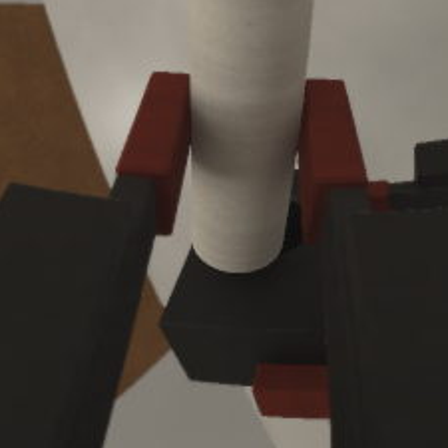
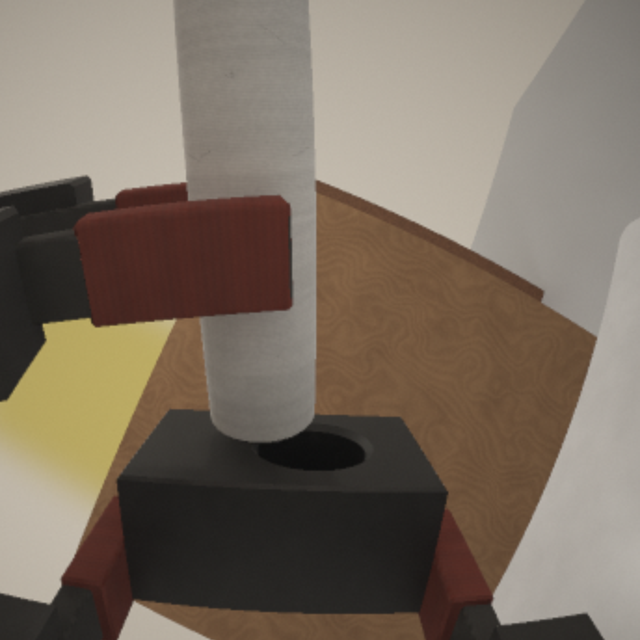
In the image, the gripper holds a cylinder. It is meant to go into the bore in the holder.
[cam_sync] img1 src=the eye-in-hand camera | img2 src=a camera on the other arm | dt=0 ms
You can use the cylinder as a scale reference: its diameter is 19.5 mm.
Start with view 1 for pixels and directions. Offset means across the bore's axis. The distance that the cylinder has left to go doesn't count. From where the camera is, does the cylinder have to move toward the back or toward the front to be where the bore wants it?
back
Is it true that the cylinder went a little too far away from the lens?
No
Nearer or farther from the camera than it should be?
nearer
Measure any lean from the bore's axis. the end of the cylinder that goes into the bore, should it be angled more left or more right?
right
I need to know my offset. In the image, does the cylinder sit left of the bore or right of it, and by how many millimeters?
Left of it, 8.0 mm
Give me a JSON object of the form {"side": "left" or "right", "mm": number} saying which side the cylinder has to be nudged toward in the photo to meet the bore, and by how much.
{"side": "right", "mm": 8.0}
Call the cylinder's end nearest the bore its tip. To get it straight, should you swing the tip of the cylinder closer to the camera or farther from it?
closer
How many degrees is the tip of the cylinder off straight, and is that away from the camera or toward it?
8°, away from the camera
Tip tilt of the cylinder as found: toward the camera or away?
As found, the tip is tilted 8° away from the camera.
